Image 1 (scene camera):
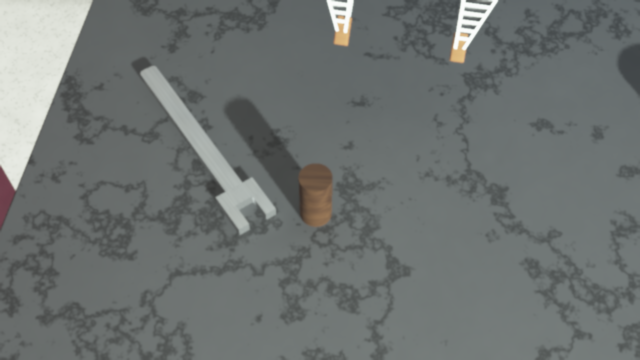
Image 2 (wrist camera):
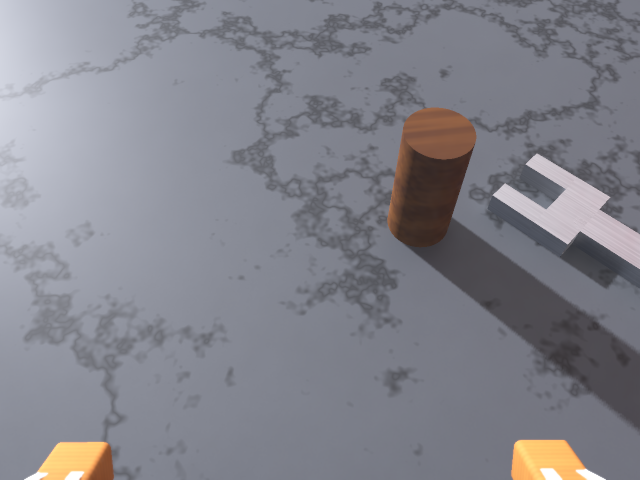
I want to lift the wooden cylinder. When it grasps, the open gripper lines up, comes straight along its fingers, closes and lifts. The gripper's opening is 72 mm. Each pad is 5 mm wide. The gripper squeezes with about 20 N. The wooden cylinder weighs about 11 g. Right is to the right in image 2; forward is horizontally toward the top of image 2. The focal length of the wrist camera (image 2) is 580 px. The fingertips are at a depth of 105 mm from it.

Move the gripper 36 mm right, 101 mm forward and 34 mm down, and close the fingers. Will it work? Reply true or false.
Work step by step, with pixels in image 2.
Open fingertips: (314, 170) and (532, 170)
Their height above the table: 30 mm
Way in: clear.
The fingers overlap it by 15 mm from their tips.
Width at the pads: 21 mm
Once gripped, the pads press on it head-on.
Weight: about 11 g
Center of mass: (427, 181)
The pads can hold that.
Answer: true
